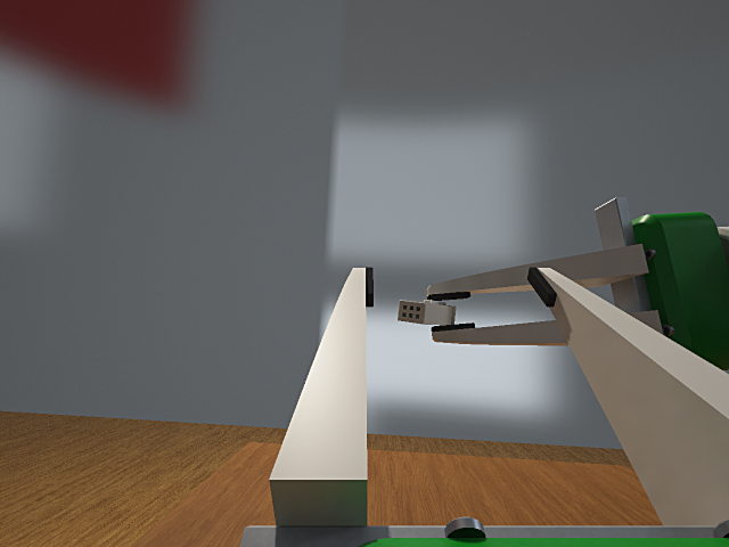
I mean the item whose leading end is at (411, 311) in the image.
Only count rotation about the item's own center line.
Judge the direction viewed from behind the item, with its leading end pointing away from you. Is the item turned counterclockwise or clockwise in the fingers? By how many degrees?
Counterclockwise, 15 degrees
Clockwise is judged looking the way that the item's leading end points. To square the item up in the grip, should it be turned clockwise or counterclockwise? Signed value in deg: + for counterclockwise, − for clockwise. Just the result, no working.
-15
